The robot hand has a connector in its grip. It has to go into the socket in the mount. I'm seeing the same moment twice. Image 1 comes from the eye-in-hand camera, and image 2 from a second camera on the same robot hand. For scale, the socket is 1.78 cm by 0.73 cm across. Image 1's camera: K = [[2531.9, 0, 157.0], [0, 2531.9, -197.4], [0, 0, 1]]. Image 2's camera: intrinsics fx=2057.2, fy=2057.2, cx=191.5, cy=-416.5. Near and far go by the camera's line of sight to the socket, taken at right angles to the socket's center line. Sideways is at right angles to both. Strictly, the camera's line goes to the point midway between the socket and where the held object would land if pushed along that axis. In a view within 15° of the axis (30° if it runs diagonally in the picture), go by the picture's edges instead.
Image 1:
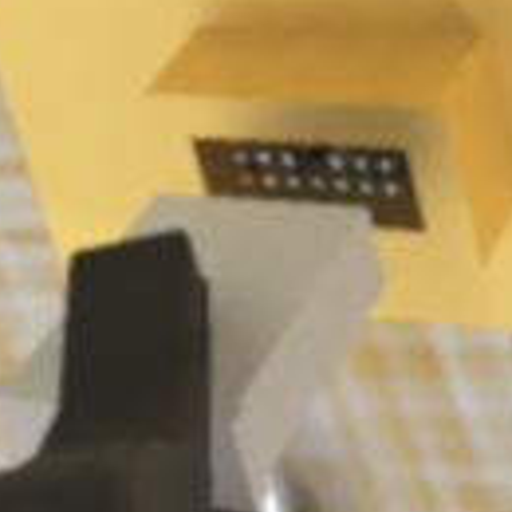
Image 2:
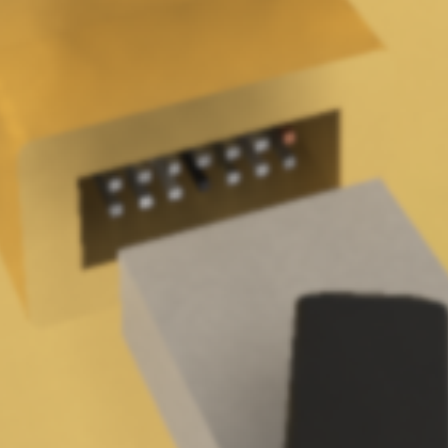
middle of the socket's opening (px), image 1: (306, 184)
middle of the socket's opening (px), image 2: (212, 188)
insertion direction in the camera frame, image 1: [0.45, -0.46, 0.77]
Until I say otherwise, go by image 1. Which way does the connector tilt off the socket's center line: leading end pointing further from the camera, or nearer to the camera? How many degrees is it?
0°
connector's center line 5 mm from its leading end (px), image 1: (241, 277)
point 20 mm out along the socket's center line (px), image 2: (345, 412)
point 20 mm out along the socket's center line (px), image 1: (187, 354)
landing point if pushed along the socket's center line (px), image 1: (306, 184)
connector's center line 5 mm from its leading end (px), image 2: (283, 307)
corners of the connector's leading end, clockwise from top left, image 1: (157, 190), (368, 204), (388, 281), (179, 263)
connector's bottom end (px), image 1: (271, 234)
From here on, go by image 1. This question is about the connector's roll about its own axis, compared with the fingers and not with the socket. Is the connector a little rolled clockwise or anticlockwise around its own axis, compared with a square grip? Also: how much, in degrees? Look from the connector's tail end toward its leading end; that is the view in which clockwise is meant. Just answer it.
0°
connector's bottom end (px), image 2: (250, 252)
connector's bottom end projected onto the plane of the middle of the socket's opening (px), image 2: (212, 188)
